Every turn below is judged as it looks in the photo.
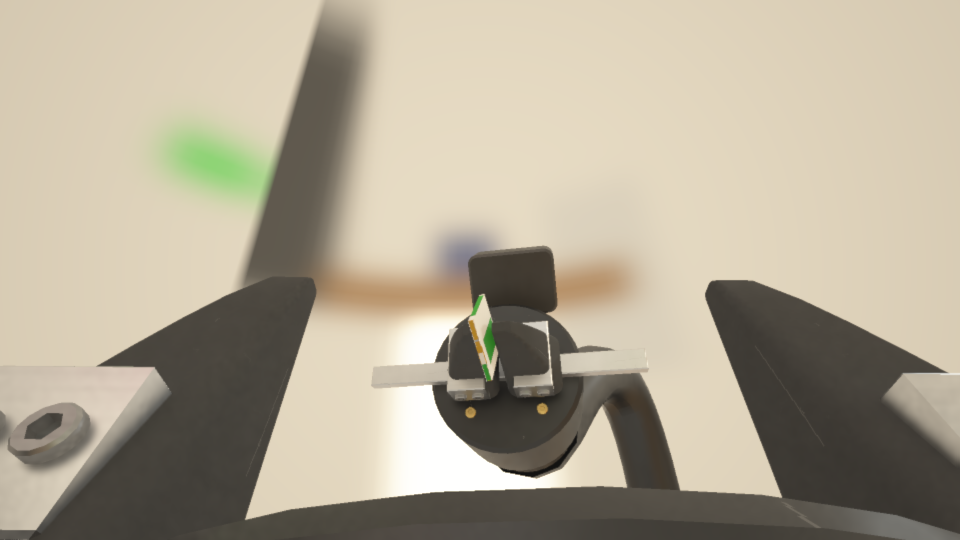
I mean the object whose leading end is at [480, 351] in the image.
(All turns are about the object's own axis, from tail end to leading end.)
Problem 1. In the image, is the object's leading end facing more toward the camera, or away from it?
toward
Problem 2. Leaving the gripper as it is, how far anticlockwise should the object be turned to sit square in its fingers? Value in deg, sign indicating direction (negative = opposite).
-9
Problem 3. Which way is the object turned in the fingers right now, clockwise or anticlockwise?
anticlockwise
